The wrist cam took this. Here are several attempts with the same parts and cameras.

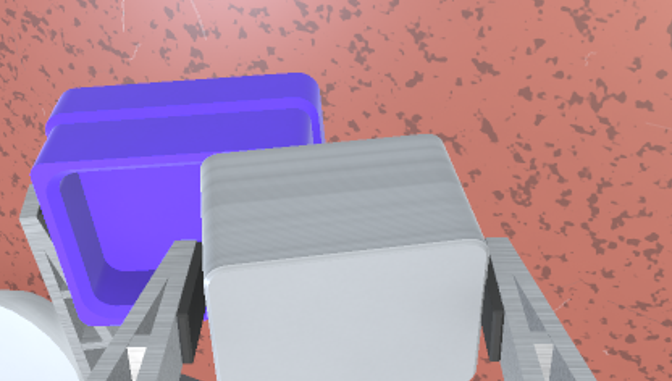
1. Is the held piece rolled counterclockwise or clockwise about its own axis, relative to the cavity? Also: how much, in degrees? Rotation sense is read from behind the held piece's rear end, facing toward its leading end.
4 degrees clockwise
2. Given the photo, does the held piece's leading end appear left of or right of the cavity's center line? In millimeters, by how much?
26.2 mm right
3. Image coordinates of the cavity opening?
[186, 243]
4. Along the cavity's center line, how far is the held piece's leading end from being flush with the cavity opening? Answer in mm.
5.4 mm

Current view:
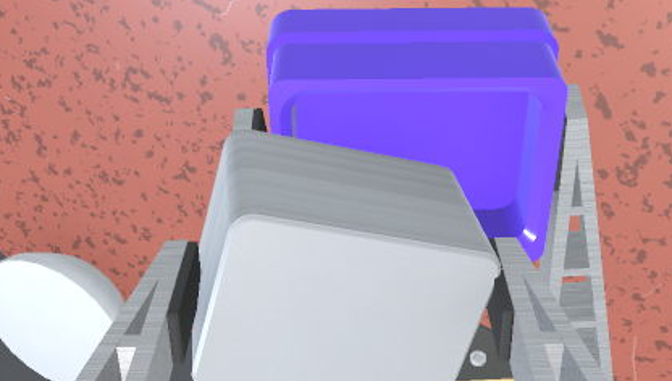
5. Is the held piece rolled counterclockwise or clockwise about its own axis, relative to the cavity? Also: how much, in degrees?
17 degrees clockwise
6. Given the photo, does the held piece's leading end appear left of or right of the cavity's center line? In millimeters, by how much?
17.6 mm left
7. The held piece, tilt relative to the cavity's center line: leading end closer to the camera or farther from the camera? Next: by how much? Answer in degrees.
7 degrees farther
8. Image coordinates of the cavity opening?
[414, 178]
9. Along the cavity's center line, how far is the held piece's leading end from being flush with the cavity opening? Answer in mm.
4.6 mm

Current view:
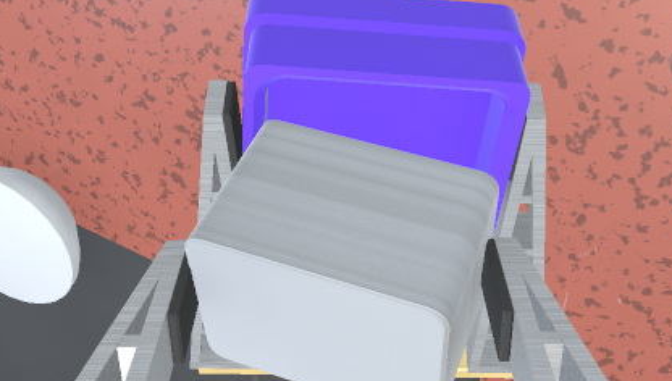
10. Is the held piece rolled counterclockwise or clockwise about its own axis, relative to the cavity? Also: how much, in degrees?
6 degrees counterclockwise
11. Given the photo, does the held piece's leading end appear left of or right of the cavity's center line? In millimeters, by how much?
0.4 mm left
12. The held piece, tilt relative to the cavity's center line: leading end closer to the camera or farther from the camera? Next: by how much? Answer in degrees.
4 degrees closer
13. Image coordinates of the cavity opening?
[377, 163]
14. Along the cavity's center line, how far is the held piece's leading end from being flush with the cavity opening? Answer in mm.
13.2 mm

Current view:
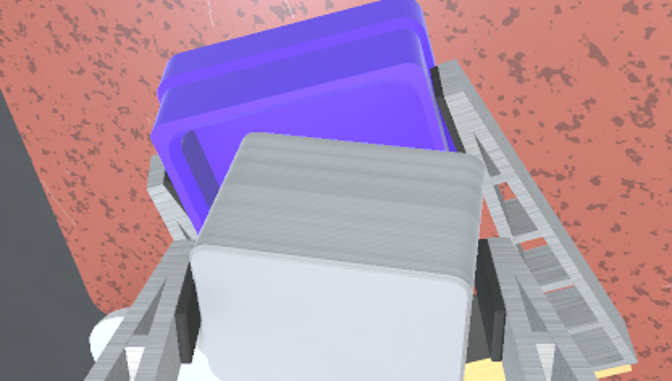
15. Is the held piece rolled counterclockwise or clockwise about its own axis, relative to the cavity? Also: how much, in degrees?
15 degrees clockwise
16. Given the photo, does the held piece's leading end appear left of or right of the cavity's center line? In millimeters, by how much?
9.4 mm right
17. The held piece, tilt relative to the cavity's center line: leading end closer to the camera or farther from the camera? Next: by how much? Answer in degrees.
5 degrees closer
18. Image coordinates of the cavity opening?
[313, 185]
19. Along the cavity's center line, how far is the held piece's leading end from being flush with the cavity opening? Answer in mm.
9.2 mm

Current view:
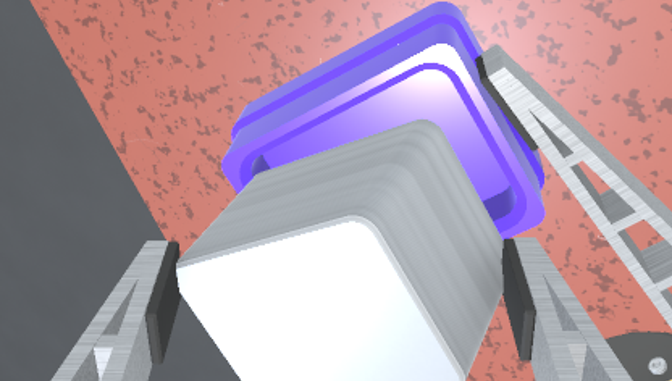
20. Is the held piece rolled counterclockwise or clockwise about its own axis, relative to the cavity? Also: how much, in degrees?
1 degree clockwise
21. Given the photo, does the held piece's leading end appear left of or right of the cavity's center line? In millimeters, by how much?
0.3 mm right
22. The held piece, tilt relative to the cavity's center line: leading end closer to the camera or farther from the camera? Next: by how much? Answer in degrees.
11 degrees closer
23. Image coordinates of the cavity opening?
[381, 190]
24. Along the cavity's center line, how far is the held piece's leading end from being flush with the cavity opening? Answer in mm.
13.0 mm

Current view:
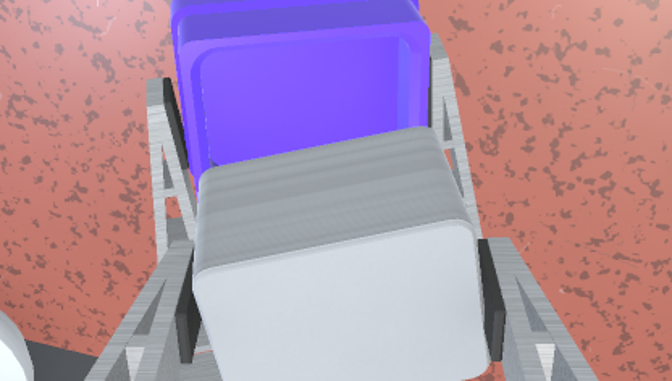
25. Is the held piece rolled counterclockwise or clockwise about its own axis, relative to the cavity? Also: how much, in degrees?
9 degrees counterclockwise
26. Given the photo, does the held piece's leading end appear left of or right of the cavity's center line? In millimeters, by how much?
1.5 mm left
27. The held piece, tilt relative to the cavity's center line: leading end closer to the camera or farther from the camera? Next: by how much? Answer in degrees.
2 degrees farther
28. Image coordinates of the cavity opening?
[310, 121]
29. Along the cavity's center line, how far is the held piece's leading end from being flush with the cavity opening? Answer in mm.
34.3 mm

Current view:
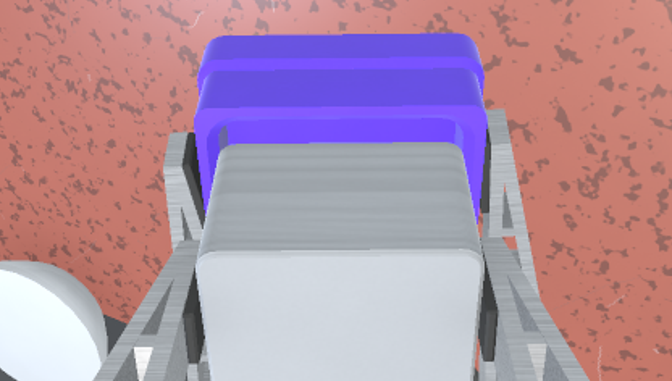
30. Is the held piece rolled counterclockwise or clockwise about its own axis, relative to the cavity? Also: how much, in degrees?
0 degrees
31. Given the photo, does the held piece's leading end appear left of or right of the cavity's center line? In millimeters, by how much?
0.0 mm
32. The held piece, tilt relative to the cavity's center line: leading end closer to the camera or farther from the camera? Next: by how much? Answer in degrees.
0 degrees
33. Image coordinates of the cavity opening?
[341, 202]
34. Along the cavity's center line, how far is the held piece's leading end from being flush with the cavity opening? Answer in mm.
4.2 mm

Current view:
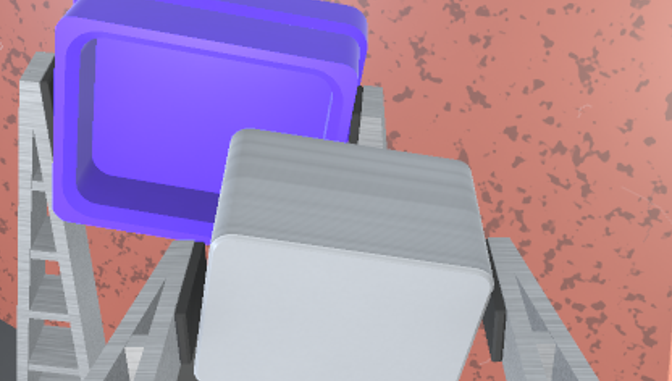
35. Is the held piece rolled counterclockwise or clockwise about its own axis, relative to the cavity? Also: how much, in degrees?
0 degrees
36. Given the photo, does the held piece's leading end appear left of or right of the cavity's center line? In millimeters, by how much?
28.4 mm right
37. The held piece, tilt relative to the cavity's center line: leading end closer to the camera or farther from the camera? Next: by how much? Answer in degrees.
4 degrees closer
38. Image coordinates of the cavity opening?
[198, 147]
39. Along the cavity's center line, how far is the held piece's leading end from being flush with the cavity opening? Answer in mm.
2.3 mm
